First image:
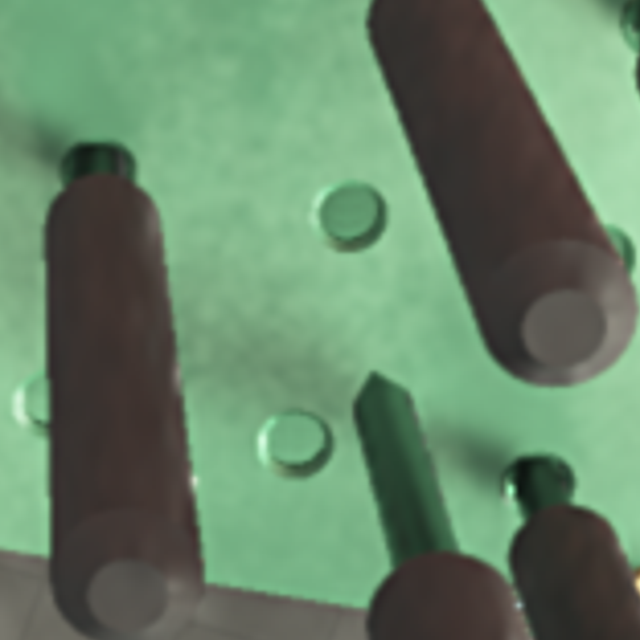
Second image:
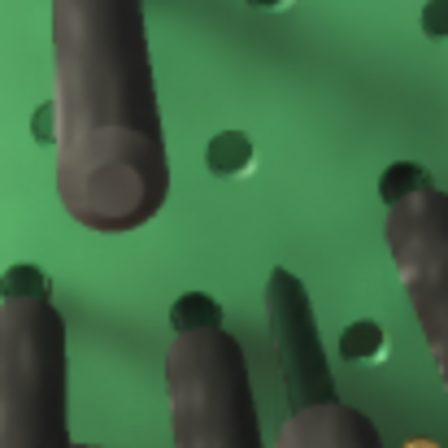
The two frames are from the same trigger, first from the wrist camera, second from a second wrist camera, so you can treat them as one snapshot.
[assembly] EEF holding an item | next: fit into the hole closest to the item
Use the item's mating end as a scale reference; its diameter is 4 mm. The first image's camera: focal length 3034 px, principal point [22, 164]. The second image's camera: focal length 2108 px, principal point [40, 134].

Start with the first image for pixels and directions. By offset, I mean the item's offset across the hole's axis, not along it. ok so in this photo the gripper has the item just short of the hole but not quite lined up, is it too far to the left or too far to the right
too far to the left

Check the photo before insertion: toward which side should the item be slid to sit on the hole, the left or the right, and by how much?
The right, 1.4 mm
